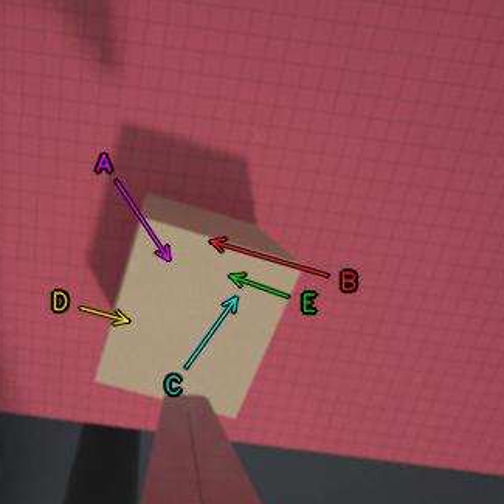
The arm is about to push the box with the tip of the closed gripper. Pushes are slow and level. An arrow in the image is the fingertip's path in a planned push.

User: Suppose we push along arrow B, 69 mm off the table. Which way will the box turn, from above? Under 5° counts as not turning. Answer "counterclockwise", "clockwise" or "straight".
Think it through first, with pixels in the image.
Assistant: The push goes from (327, 275) to (211, 241).
In the image, it goes mostly left.
The center of mass is at (186, 293). Projected to the push's height, it's at (188, 306).
The push's line passes above the center of mass.
Pushing left, above the center of mass, turns it counterclockwise.
Answer: counterclockwise
